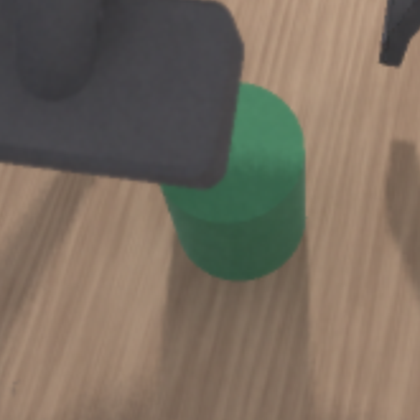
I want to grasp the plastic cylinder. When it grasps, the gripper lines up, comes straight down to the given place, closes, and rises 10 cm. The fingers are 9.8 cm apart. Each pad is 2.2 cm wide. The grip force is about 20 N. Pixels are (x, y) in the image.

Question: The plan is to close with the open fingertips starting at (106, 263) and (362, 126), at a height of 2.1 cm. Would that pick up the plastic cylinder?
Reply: Yes.
